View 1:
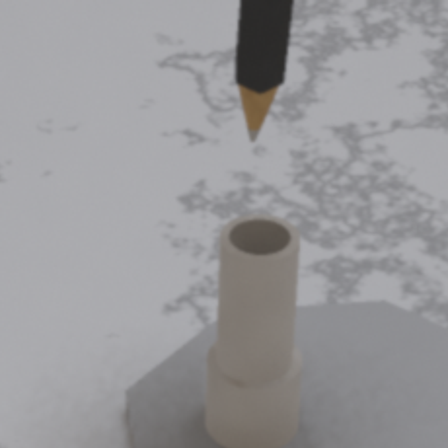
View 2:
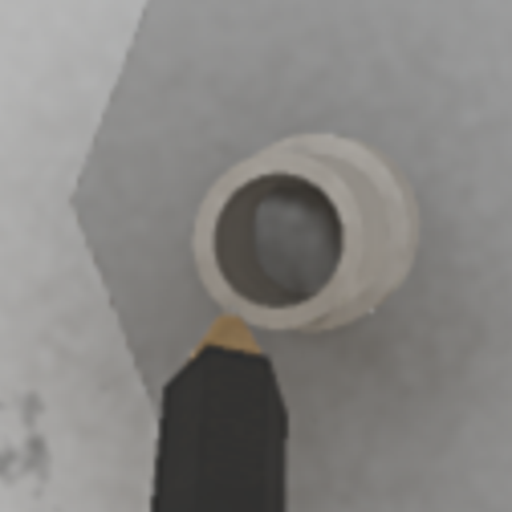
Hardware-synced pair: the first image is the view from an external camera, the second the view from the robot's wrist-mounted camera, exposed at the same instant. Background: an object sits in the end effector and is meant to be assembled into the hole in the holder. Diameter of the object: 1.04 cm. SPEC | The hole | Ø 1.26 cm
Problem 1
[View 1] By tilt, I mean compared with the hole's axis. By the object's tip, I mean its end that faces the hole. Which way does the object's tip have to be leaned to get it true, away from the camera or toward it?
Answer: Toward
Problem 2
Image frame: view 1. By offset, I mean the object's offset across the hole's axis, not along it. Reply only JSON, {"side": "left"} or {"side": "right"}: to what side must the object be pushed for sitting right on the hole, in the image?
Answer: {"side": "right"}
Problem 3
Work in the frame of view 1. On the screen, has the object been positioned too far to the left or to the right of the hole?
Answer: It has been positioned too far to the left.
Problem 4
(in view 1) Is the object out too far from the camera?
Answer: No
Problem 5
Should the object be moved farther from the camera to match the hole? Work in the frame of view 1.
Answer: Yes
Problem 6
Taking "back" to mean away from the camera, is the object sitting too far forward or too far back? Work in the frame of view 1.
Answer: too far forward
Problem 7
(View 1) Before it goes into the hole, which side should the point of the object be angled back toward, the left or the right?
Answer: It should be angled back toward the right.
